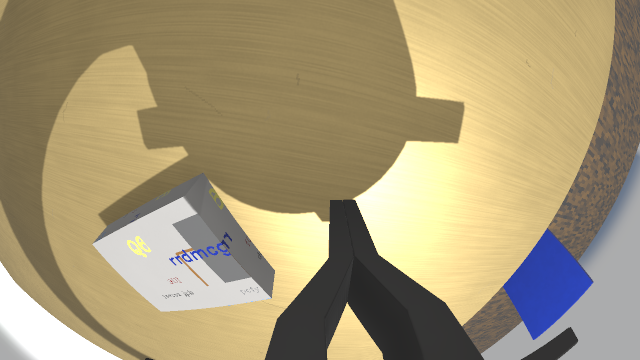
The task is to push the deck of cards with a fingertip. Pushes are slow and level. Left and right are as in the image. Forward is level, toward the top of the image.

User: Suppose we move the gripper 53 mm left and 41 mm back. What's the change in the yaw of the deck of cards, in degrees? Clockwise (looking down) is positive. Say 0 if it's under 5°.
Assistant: 25
